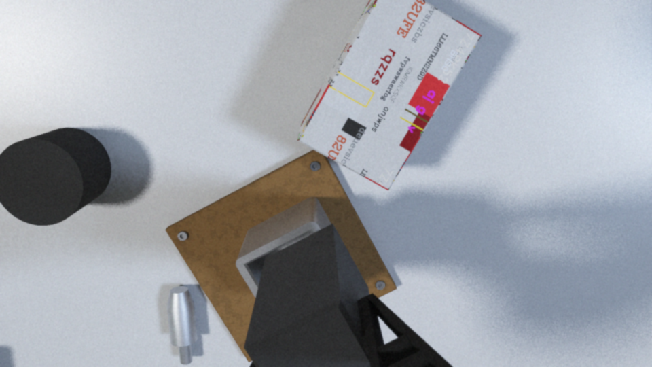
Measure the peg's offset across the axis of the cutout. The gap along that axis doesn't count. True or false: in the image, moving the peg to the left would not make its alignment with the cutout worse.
True

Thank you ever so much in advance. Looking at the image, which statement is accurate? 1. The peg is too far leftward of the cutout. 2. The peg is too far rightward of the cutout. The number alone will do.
2

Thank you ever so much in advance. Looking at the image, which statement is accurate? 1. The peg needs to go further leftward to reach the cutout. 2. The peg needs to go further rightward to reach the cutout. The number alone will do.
1

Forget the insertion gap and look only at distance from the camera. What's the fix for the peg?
Move it away from the camera.
